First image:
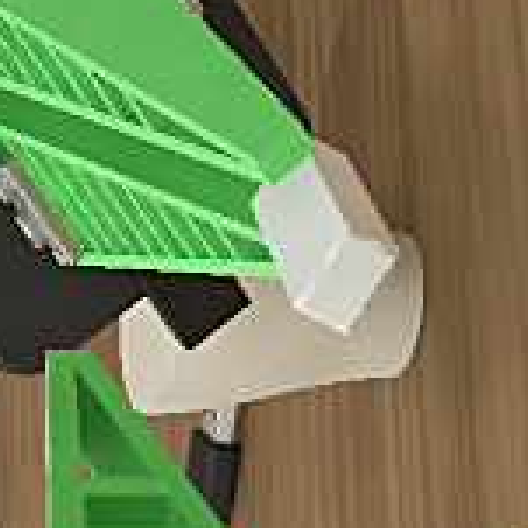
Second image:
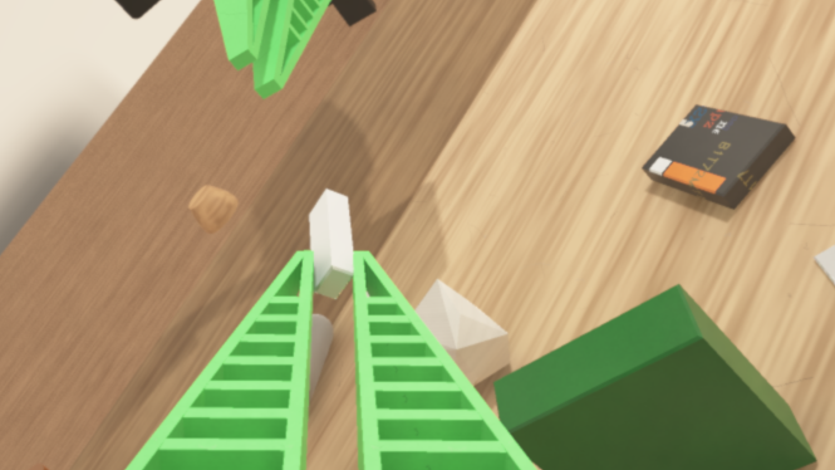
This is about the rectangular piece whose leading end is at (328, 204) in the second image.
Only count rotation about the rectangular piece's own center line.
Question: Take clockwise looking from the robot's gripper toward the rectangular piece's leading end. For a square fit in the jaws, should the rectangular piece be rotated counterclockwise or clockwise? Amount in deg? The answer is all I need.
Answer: 28° counterclockwise
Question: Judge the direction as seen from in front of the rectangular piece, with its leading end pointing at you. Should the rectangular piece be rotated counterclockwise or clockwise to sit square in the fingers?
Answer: Clockwise
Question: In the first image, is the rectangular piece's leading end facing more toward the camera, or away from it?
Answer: Toward
